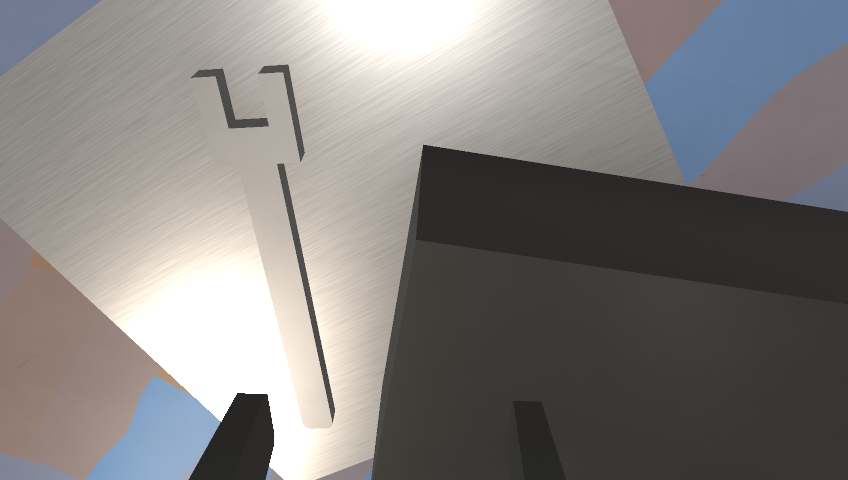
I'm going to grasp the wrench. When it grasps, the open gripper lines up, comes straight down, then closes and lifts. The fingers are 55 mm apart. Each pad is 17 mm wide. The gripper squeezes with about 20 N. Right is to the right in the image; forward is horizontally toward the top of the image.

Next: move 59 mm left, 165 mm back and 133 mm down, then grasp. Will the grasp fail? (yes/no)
yes
